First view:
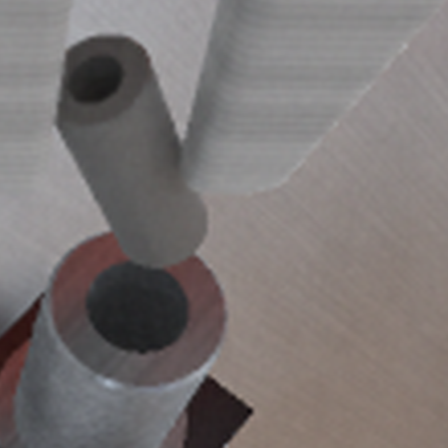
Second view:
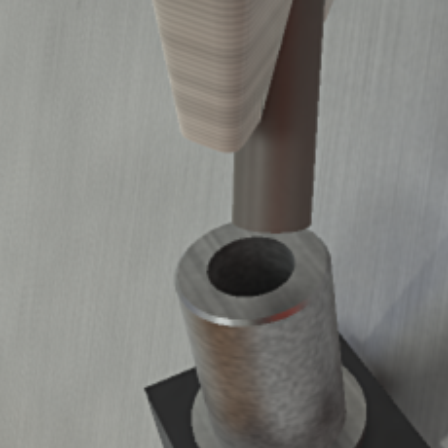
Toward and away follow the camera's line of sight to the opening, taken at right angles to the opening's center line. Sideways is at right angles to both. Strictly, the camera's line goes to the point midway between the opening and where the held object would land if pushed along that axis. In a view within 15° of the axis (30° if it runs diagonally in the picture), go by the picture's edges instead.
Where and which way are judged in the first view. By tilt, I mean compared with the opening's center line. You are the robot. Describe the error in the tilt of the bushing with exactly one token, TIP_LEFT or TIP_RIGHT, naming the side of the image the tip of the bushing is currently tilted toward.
TIP_RIGHT
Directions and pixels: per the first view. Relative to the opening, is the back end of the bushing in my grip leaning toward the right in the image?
No
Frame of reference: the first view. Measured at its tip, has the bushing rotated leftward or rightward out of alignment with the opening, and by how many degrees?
Rightward, 22.4°
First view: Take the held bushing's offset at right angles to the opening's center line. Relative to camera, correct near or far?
Near
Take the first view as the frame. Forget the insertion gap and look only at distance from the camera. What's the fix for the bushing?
Move it toward the camera.
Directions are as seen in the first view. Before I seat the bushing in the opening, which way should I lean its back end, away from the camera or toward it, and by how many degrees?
Away from the camera, by 12.5 degrees.
